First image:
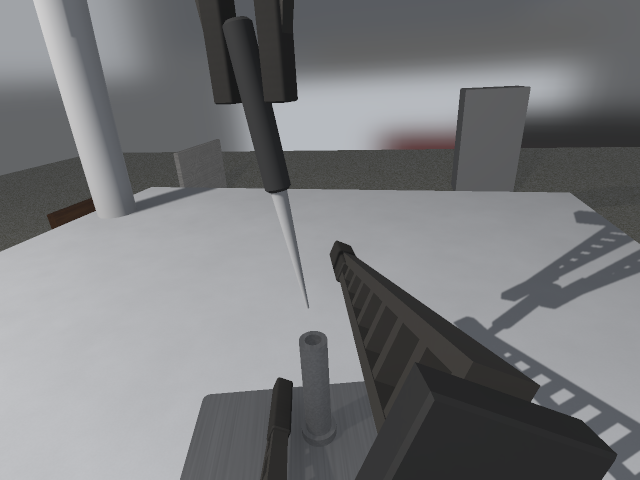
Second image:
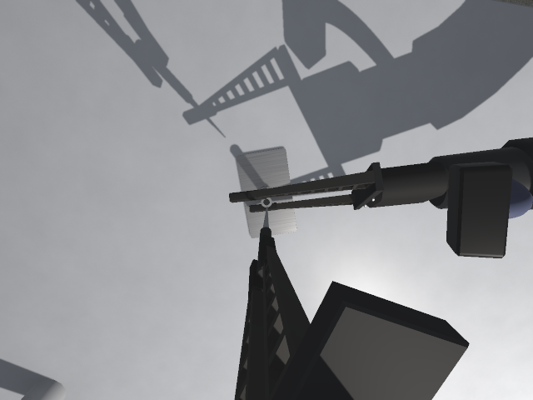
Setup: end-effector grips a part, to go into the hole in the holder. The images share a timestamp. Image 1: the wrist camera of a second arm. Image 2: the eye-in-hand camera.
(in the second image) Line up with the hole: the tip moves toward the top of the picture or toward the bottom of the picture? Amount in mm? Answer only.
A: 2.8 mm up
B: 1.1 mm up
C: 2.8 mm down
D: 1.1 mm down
B
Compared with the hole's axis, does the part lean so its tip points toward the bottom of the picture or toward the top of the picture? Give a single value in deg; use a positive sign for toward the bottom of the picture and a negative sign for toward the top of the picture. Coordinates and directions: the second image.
-9
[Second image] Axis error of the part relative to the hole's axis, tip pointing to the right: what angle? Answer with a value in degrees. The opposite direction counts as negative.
3
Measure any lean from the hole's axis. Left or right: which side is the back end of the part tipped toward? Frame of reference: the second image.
Left
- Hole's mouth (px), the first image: (313, 339)
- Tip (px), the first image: (307, 307)
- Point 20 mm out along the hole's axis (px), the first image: (309, 293)
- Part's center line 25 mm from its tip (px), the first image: (291, 243)
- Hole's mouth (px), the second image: (266, 202)
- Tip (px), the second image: (267, 207)
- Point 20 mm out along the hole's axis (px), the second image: (267, 207)
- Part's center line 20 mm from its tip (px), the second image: (266, 216)
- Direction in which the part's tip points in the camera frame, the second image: [0.02, -0.39, 0.92]
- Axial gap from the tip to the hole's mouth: 14.1 mm
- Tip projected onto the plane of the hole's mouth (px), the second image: (266, 203)
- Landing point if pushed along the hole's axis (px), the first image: (310, 339)
